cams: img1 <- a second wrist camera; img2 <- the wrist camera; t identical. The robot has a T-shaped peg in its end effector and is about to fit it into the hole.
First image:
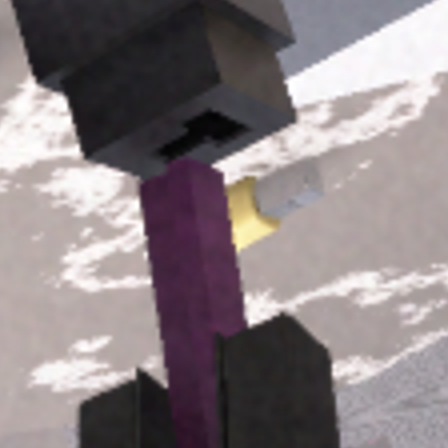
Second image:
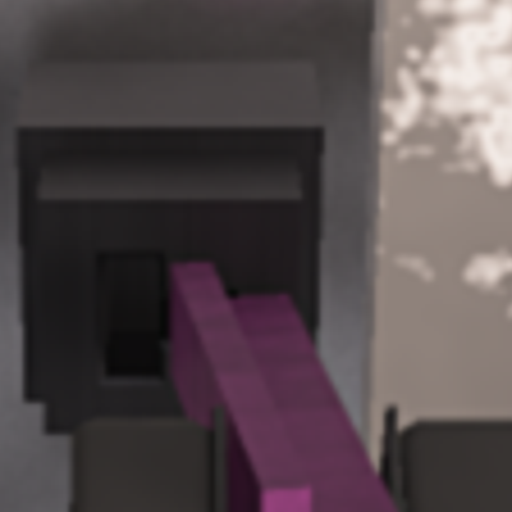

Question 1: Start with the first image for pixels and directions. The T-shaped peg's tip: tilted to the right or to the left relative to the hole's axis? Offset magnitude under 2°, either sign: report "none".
Right

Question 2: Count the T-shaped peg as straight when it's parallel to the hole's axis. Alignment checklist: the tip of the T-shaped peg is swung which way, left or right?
right

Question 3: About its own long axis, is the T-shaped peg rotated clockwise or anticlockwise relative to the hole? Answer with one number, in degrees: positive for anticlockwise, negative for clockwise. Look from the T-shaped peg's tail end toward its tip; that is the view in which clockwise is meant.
0

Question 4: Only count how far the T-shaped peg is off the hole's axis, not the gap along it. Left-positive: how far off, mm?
3.3 mm

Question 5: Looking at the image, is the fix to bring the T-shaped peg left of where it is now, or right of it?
The fix is to bring it right.

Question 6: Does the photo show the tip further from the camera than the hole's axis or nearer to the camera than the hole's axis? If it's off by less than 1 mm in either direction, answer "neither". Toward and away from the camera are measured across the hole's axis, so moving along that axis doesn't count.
Further

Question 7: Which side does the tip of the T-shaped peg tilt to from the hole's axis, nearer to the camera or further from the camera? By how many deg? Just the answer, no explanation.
Nearer, 3°

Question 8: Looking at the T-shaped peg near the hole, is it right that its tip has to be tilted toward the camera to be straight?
No

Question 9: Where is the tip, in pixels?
(173, 174)

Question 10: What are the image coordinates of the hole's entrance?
(193, 139)

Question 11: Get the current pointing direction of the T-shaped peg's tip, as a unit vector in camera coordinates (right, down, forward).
[-0.14, -0.97, 0.18]

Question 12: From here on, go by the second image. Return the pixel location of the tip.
(229, 316)

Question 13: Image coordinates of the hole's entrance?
(169, 319)

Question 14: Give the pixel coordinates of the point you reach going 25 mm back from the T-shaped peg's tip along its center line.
(300, 476)

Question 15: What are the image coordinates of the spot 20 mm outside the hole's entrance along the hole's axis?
(168, 443)

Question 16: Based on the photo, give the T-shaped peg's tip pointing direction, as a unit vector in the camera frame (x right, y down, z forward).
[-0.15, -0.43, 0.89]

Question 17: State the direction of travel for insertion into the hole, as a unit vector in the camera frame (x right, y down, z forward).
[0.00, -0.43, 0.90]

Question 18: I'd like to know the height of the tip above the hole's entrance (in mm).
2.1 mm

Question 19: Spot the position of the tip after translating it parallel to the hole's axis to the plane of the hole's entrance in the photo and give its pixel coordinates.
(229, 304)

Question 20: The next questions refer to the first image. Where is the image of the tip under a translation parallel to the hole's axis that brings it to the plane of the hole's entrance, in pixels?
(168, 157)

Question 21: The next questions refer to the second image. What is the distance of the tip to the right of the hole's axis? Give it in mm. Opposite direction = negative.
4.2

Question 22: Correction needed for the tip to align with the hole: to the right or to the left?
Left
